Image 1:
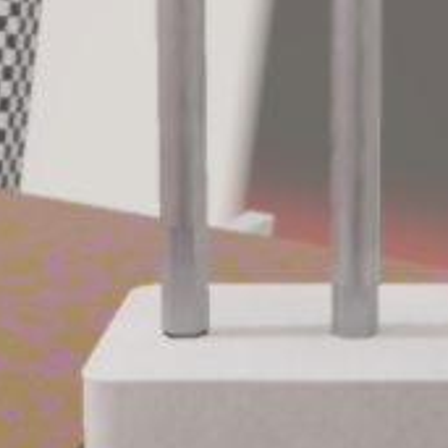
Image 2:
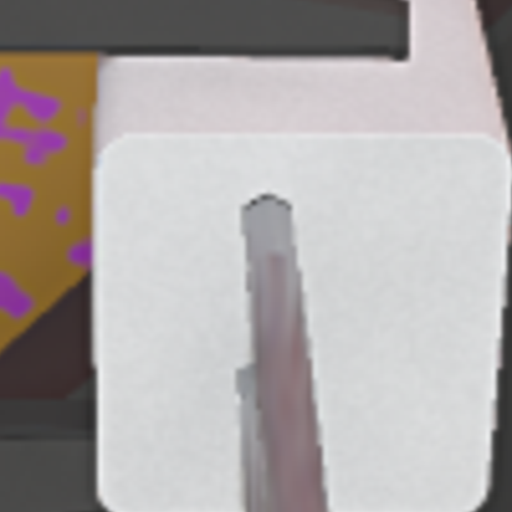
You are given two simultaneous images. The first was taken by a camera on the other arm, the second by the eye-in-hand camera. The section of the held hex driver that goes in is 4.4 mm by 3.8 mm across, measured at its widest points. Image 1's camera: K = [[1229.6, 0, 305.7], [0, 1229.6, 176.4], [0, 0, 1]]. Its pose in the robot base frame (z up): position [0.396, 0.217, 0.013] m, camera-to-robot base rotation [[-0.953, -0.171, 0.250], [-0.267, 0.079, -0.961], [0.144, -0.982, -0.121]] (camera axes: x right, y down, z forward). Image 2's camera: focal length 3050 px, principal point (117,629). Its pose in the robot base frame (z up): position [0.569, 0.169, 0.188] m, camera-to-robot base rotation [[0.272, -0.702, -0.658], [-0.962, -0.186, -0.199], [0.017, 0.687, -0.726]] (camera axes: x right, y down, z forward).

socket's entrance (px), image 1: (185,332)
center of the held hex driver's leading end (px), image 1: (185,331)
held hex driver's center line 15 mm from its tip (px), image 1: (183,168)
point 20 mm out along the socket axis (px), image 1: (182,114)
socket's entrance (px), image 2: (267,218)
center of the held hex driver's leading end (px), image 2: (267,219)
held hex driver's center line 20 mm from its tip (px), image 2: (280,341)
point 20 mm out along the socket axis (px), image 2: (278,340)
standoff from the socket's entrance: 0.2 mm
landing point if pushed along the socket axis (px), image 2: (267,218)
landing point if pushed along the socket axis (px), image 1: (185,332)

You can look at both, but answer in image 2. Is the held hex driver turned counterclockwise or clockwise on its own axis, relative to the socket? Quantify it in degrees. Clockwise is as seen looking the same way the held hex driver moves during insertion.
0 degrees

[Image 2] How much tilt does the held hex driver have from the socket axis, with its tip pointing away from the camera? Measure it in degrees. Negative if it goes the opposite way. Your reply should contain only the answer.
0
